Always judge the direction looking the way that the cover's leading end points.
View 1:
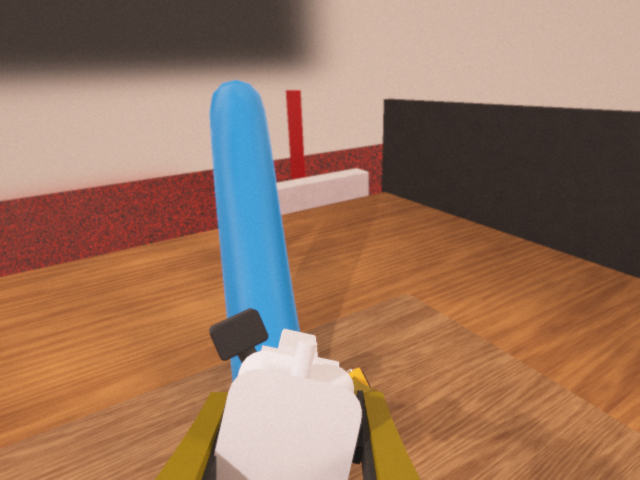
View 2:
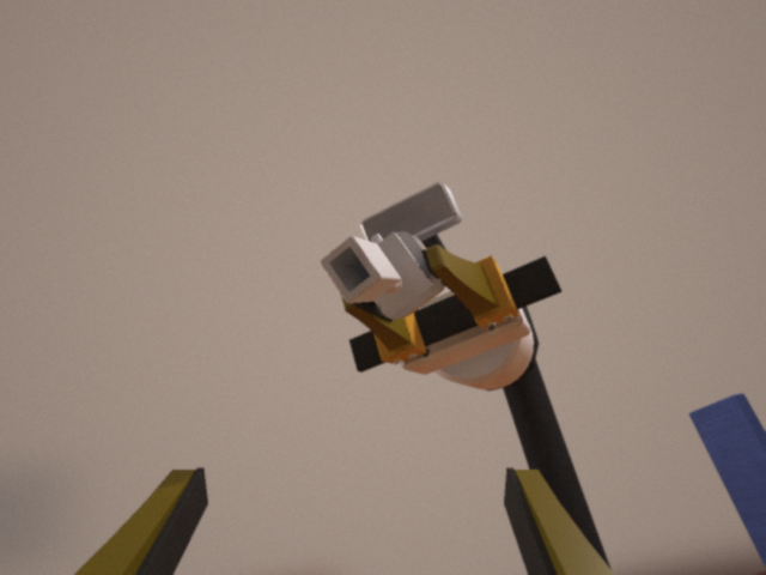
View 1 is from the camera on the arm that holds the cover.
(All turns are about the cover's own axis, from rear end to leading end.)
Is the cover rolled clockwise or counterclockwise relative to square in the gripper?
clockwise
